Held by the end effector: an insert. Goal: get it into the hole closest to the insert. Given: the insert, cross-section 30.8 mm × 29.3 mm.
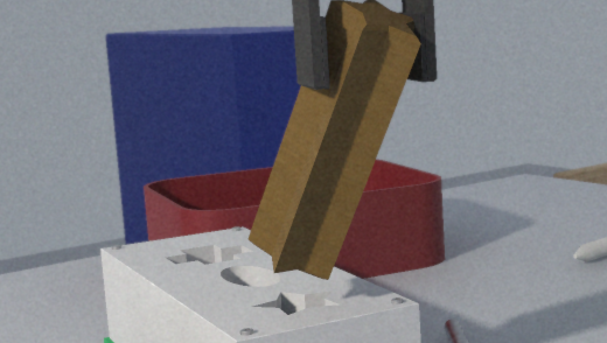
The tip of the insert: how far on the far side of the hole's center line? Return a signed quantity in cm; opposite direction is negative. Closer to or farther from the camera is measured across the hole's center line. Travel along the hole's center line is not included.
-0.77
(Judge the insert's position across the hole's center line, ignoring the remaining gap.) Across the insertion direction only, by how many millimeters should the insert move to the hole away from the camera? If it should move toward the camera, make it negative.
+7.7 mm
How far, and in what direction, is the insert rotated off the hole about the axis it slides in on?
10 degrees clockwise
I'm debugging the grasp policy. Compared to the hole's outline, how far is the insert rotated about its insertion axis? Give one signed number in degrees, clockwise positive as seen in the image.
10°
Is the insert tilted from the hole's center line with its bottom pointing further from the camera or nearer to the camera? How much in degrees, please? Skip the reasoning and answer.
21° further
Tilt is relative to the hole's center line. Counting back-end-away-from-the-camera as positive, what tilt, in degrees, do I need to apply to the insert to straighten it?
21 degrees
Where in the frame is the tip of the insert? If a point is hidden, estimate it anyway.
[293, 256]
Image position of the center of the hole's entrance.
[298, 301]
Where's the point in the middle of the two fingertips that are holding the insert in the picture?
[367, 83]
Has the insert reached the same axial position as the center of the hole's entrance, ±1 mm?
no
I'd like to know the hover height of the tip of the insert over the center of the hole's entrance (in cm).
1.81
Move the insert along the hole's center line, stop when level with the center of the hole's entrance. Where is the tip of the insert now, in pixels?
[296, 307]
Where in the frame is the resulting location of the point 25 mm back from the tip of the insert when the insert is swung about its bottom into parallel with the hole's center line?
[288, 184]
